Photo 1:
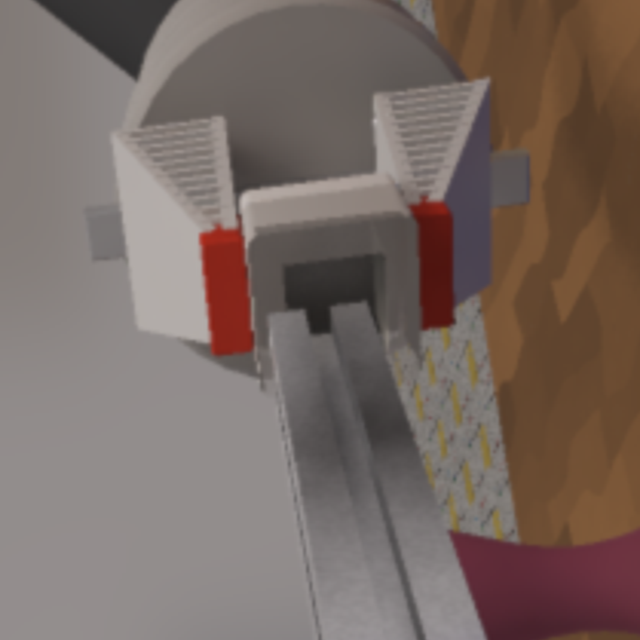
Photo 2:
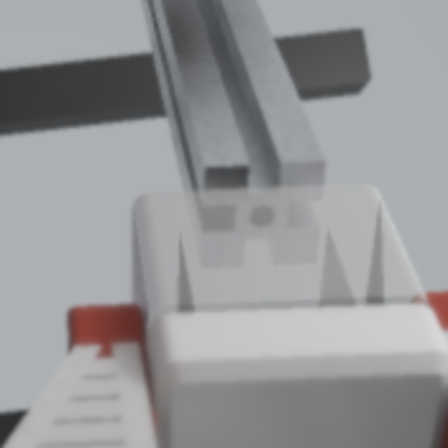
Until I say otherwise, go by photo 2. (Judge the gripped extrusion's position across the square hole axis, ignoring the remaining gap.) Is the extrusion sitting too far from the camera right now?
Yes
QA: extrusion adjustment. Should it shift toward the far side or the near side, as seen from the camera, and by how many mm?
Near side, 2 mm
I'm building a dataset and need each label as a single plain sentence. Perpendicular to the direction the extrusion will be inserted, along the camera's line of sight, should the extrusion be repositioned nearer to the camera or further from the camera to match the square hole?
It should be repositioned nearer to the camera.
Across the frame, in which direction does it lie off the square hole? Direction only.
right
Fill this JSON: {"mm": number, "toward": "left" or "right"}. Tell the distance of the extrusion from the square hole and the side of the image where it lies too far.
{"mm": 4, "toward": "right"}
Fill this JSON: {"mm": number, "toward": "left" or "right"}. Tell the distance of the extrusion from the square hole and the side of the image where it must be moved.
{"mm": 4, "toward": "left"}
